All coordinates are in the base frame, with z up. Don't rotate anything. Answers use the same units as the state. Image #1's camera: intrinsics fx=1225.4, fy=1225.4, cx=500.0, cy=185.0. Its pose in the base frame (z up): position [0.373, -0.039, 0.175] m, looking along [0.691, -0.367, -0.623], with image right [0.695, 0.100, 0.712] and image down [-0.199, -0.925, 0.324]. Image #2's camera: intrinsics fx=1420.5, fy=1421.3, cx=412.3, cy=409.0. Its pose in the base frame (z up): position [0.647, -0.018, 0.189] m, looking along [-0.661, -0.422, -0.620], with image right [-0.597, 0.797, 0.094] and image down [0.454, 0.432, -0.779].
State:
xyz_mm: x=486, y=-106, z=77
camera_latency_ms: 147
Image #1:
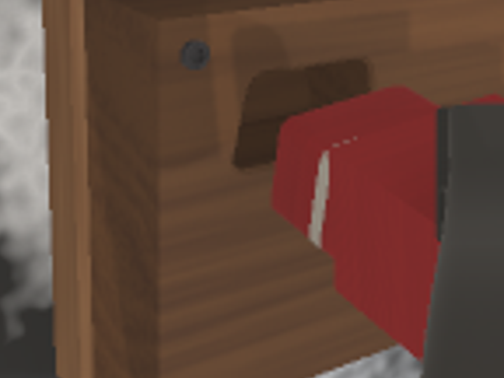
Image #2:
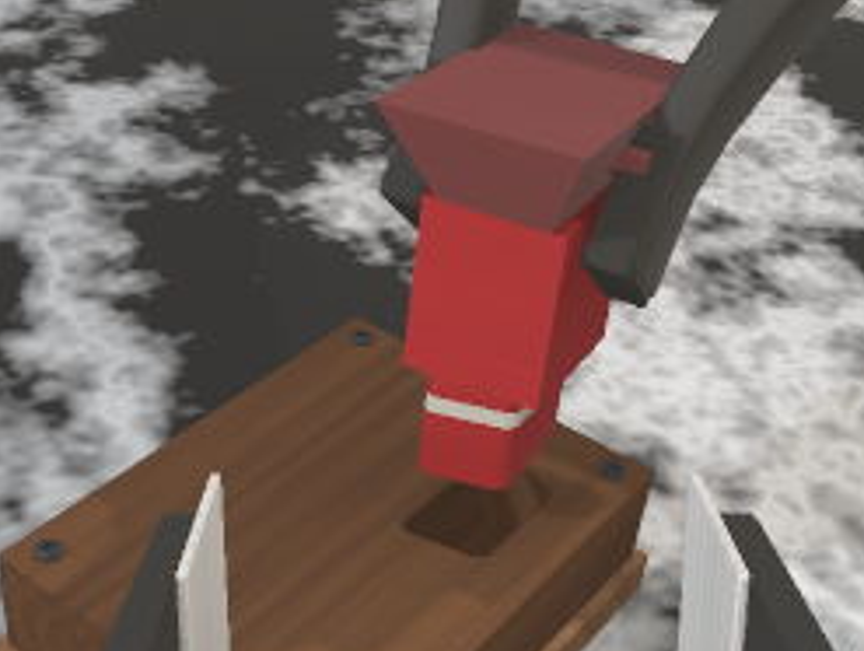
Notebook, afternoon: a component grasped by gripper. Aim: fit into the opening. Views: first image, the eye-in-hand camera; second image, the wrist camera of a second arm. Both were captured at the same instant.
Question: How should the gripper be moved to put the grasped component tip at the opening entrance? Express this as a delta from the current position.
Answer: x=1, y=1, z=-10
